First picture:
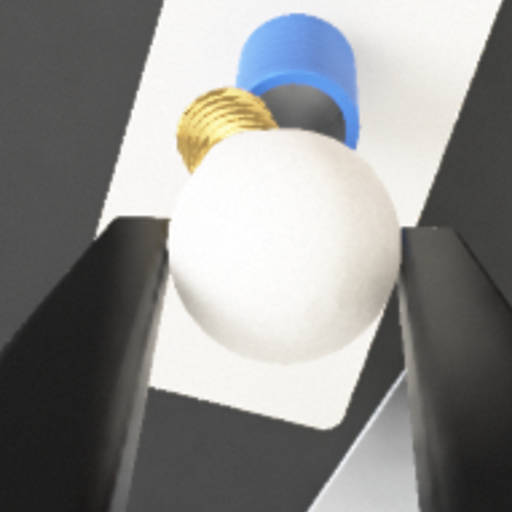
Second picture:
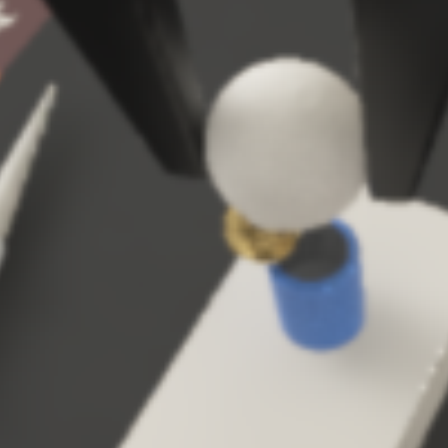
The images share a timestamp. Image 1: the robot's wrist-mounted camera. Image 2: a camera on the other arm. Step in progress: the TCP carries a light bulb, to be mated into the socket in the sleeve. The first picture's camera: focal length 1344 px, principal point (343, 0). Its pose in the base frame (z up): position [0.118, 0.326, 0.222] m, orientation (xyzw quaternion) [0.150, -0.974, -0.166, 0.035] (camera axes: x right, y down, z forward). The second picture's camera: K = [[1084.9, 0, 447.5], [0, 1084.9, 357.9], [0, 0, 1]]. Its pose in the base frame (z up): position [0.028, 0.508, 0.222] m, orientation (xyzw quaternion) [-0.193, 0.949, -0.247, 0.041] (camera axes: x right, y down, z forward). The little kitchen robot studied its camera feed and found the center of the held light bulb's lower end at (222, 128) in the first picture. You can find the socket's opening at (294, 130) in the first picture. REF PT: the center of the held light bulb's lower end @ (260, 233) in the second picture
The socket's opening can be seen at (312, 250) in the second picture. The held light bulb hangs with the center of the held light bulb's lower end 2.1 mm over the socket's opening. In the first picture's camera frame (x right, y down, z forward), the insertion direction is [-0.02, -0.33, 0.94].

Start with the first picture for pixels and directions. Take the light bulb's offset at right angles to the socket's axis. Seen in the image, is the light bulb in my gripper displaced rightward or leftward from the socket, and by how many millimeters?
Leftward, 10.3 mm
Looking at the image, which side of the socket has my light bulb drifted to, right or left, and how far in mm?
Left, 10.3 mm
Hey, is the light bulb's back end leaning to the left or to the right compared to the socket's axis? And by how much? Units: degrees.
18° right
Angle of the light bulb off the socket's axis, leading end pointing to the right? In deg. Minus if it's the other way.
-18
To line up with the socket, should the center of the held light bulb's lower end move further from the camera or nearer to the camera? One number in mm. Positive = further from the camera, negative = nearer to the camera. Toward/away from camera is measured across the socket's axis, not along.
0.3
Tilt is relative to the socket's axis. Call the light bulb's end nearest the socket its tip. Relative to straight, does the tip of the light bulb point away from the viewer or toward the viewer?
toward
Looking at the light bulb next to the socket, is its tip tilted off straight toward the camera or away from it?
Its tip is tilted off toward the camera.
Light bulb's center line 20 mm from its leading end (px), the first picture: (260, 199)
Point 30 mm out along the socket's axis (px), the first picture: (290, 234)
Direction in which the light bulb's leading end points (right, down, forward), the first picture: [-0.33, -0.38, 0.87]
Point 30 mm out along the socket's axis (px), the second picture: (295, 150)
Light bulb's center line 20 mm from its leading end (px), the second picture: (278, 180)
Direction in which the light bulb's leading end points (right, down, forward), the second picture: [-0.32, 0.38, 0.87]
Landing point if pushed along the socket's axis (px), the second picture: (261, 240)
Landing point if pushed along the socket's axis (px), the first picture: (223, 122)
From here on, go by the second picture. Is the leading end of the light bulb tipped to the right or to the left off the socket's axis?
Left
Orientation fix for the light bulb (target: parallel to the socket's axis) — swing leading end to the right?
Yes
